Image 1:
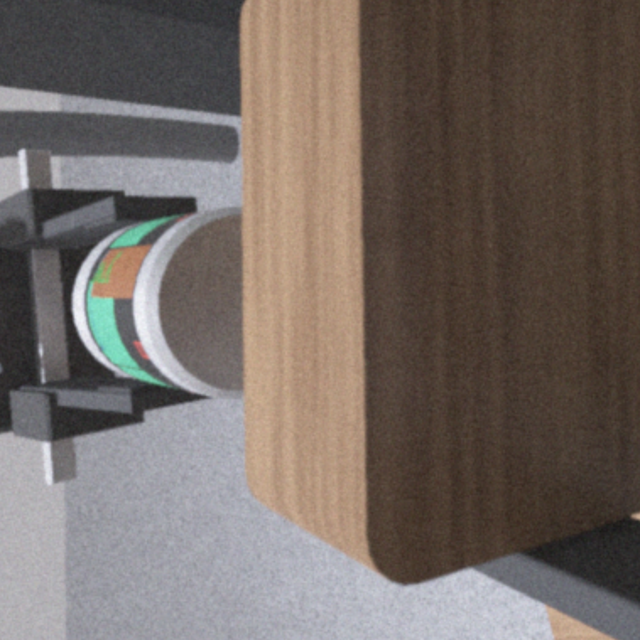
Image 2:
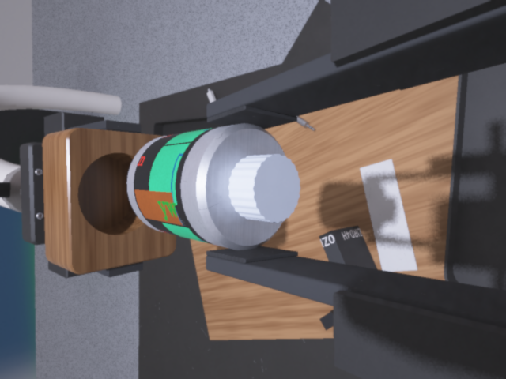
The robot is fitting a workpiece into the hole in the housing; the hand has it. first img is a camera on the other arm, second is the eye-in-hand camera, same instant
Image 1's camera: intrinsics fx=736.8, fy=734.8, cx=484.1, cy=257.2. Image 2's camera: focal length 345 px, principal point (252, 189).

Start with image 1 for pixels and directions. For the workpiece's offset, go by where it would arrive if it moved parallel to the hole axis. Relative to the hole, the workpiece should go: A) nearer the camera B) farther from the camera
B
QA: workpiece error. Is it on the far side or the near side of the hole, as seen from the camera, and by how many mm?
Near side, 6 mm
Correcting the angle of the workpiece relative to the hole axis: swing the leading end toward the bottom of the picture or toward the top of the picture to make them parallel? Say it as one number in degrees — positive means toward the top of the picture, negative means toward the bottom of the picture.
0
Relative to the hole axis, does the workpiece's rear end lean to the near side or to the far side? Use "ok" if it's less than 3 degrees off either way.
Near side
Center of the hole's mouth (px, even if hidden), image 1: (408, 265)
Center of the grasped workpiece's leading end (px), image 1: (248, 302)
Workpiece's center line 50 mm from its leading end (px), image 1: (166, 300)
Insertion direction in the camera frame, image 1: [0.62, -0.03, -0.79]
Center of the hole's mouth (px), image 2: (120, 193)
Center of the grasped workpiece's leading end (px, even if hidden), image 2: (172, 184)
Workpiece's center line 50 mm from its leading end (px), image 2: (241, 187)
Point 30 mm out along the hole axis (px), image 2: (148, 195)
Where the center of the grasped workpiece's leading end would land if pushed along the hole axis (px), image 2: (110, 182)
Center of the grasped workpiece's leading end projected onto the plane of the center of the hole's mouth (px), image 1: (378, 307)
